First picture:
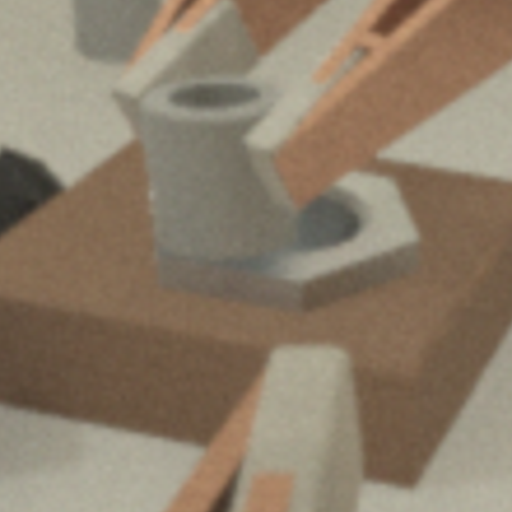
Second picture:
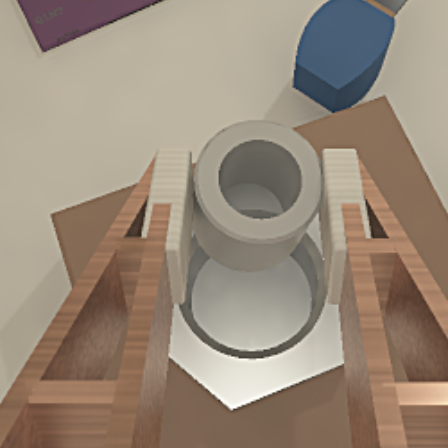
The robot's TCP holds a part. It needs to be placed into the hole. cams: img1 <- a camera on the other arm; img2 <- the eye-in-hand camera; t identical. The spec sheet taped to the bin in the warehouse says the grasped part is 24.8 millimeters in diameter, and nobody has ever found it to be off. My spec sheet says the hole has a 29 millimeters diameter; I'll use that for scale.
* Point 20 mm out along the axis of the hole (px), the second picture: (251, 256)
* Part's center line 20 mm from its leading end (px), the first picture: (217, 123)
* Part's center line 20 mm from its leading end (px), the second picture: (257, 187)
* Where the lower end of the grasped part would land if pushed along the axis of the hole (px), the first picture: (228, 240)
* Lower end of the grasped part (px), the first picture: (228, 233)
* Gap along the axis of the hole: 1.4 mm
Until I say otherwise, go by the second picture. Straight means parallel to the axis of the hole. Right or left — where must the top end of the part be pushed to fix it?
It must be pushed to the left.
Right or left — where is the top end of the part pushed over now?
It is pushed over to the right.
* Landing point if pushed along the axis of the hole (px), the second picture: (248, 218)
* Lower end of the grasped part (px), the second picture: (248, 216)
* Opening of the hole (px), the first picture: (282, 214)
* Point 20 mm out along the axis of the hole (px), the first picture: (278, 112)
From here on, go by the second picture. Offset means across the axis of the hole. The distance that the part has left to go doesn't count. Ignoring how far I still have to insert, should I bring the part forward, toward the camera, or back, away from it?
I should bring it forward.
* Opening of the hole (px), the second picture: (251, 281)
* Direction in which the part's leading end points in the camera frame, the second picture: [-0.09, 0.34, 0.94]
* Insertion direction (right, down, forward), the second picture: [0.00, 0.37, 0.93]
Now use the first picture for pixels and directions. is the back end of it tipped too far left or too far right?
left
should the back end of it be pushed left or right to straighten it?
right
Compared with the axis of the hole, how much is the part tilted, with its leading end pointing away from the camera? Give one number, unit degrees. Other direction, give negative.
-5
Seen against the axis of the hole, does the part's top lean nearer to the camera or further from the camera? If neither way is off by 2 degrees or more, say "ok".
Further
